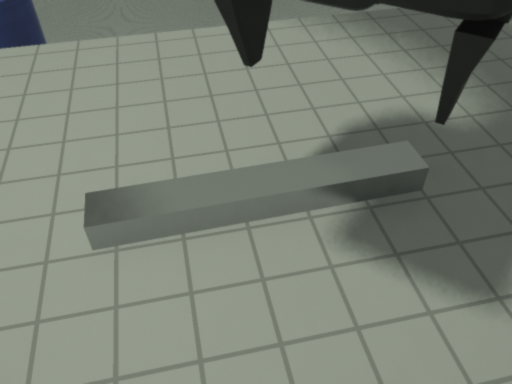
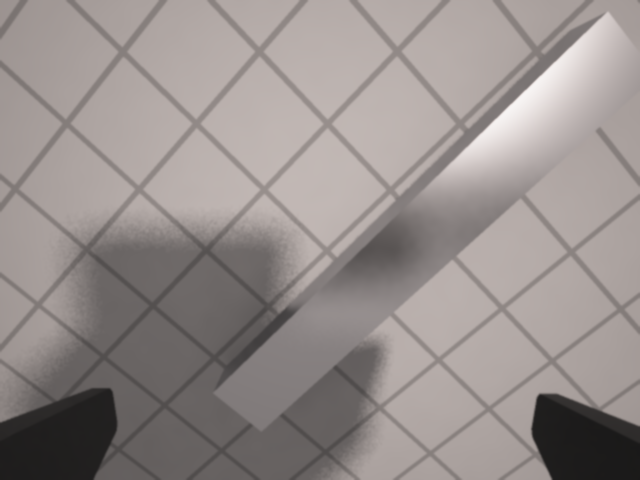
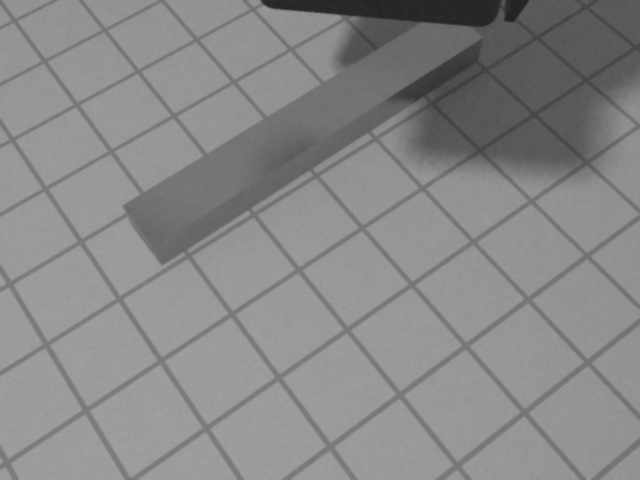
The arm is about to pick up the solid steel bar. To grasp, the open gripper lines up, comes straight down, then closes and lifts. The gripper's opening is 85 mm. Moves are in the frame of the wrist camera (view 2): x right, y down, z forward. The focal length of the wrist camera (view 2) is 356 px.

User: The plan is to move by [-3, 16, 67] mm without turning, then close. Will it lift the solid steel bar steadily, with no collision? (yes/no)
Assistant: no

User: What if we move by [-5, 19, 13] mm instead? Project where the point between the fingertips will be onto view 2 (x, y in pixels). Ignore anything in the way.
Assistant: [303, 463]

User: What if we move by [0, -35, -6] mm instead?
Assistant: [323, 238]

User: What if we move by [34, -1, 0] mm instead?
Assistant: [488, 403]

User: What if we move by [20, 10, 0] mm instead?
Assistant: [421, 459]

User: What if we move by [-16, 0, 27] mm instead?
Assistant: [265, 363]

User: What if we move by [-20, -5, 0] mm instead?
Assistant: [223, 385]

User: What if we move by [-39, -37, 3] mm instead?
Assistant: [137, 229]
